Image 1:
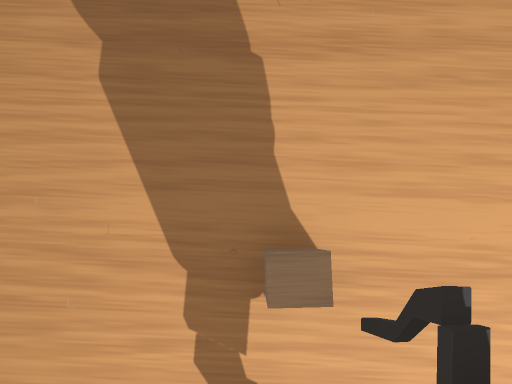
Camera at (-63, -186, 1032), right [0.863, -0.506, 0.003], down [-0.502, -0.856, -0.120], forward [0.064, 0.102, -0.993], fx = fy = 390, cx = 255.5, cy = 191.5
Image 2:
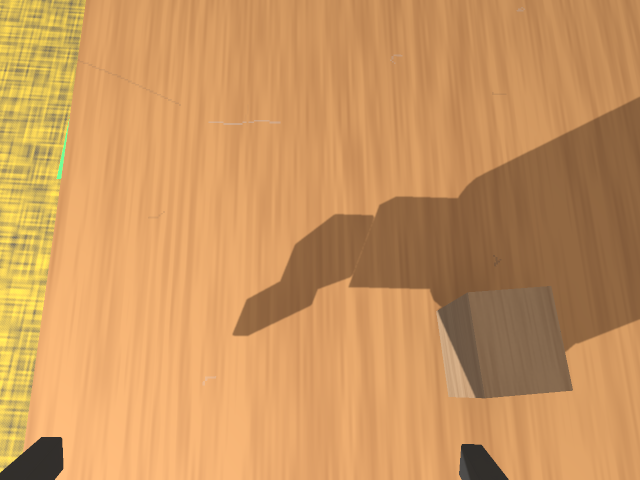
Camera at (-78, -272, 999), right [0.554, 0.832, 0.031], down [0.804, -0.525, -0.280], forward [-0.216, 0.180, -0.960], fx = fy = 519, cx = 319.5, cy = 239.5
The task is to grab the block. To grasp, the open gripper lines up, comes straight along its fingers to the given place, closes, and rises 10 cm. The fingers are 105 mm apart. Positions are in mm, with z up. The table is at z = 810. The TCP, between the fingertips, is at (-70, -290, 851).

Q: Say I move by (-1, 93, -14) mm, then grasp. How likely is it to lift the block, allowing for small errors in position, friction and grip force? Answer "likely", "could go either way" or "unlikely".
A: could go either way

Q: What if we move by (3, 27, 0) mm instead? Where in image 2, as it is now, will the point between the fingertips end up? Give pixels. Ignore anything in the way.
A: (351, 407)

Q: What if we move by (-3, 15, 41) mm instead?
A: (304, 422)
